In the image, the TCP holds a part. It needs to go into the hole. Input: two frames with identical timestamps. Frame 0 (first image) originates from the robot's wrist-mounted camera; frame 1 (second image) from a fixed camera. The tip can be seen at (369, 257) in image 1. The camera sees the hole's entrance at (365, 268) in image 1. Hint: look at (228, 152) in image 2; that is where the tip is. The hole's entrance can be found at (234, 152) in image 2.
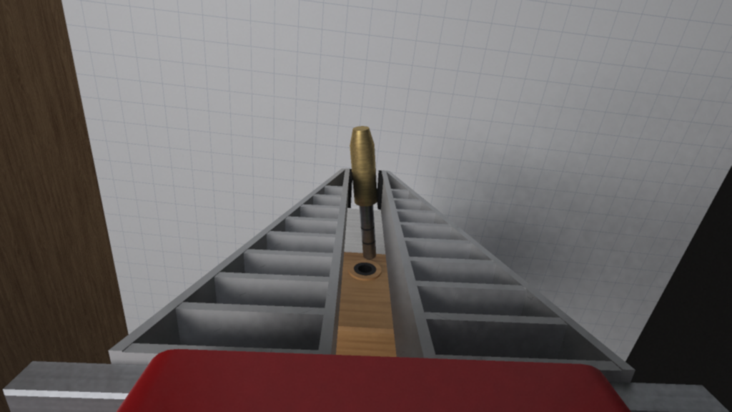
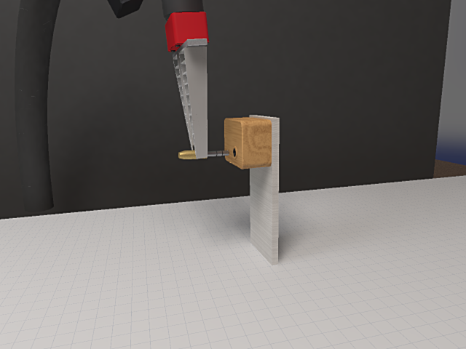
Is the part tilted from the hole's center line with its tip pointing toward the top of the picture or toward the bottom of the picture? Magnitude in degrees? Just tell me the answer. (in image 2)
Down, 1°
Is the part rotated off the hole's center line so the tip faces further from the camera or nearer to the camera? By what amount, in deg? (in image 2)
Further, 7°
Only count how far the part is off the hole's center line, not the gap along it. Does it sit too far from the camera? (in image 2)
Yes.
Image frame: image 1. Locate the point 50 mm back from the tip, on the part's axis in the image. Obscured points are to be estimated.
(363, 158)
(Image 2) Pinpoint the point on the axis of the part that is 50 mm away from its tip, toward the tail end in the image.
(189, 154)
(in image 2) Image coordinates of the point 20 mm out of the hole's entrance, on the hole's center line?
(218, 153)
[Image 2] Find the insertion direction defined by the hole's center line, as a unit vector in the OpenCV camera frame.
[0.95, -0.08, 0.30]
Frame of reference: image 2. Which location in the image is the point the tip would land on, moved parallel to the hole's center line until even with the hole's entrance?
(234, 152)
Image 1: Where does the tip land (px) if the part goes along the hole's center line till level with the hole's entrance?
(368, 269)
